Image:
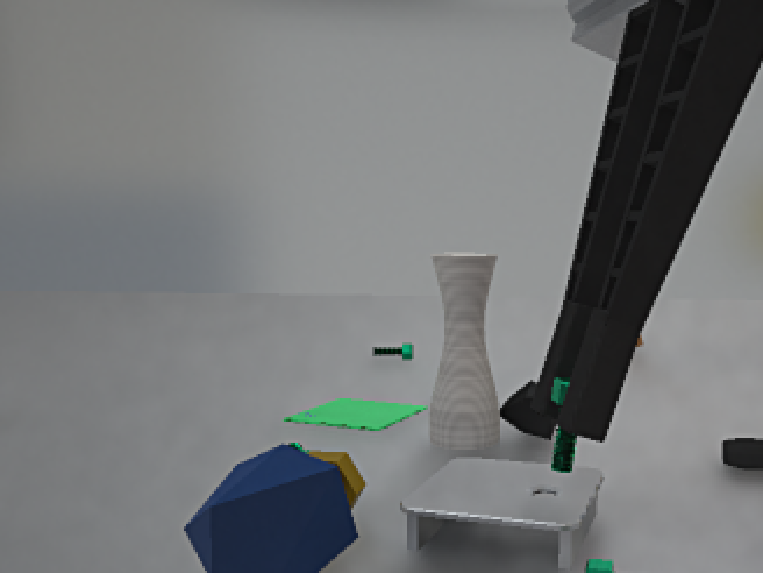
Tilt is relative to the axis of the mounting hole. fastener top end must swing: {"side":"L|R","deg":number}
{"side":"L","deg":7}

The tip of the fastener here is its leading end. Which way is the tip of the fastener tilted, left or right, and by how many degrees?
Left, 7 degrees

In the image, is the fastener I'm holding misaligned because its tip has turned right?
No

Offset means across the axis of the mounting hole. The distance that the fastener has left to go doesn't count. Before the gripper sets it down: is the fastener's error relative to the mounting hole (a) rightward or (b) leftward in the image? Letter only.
a

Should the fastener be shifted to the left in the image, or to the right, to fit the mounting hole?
It should be shifted to the left.

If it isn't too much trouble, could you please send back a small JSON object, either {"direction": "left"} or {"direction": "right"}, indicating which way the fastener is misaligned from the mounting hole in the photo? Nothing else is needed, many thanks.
{"direction": "right"}

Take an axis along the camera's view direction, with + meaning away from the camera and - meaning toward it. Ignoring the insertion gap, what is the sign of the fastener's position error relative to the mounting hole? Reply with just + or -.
-

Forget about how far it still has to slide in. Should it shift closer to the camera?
No

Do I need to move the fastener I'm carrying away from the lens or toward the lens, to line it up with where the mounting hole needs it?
I need to move it away from the lens.
